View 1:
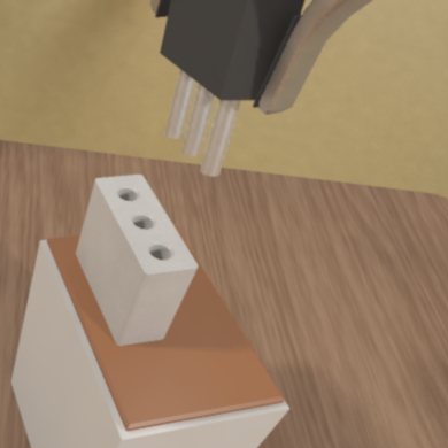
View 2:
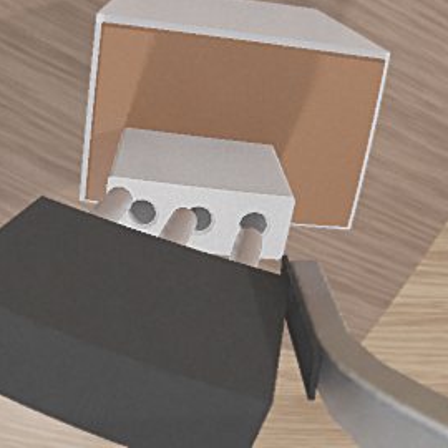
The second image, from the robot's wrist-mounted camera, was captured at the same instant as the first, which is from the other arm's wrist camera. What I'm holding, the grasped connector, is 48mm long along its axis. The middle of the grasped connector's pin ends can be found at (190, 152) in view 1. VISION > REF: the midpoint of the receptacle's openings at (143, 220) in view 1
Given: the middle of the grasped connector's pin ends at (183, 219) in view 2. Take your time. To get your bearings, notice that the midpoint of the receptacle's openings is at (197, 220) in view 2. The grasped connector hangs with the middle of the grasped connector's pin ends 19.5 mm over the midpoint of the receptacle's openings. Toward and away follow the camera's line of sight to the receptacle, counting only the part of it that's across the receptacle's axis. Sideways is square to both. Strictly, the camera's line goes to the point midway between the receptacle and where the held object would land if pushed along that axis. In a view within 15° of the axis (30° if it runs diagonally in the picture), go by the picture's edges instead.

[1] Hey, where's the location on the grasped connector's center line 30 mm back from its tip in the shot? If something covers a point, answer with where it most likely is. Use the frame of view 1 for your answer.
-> (220, 38)
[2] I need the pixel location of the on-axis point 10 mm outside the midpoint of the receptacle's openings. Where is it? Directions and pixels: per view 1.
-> (153, 193)
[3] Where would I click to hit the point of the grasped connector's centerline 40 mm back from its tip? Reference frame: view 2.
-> (108, 349)
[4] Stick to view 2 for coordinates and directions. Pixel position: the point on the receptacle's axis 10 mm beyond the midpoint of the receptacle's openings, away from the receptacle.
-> (199, 243)
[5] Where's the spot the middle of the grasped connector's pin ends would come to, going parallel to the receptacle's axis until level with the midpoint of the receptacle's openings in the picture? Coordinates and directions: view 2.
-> (183, 176)
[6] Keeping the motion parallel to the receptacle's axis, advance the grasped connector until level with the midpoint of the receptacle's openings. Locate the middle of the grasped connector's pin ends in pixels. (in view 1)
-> (169, 206)
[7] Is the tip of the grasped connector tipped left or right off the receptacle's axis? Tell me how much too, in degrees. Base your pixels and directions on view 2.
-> right, 12.5°
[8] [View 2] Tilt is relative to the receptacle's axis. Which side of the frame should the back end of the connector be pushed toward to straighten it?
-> Right
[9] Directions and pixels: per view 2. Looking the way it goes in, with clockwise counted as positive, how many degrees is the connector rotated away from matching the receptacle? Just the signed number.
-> +6.0
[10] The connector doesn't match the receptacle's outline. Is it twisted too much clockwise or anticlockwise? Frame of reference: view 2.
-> clockwise
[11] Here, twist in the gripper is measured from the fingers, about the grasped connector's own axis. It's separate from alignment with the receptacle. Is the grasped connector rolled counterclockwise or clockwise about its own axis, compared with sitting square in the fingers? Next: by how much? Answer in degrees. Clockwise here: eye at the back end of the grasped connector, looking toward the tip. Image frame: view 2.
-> clockwise, 14.6°
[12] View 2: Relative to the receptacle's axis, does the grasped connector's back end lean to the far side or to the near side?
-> near side
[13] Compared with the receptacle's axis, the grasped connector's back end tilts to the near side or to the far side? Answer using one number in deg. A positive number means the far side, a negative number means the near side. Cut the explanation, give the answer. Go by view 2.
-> -4.6
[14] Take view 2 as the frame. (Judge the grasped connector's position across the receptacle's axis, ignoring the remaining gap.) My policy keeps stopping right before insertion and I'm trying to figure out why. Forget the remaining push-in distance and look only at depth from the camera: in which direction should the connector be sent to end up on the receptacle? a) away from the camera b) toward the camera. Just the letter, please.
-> a
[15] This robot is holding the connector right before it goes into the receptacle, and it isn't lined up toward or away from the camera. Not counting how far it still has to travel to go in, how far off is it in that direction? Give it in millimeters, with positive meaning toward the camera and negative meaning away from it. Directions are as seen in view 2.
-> +10.5 mm
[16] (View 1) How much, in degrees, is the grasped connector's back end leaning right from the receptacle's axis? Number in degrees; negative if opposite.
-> -5.9
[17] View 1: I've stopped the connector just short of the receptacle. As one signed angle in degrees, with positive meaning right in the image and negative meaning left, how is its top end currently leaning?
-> -5.9°
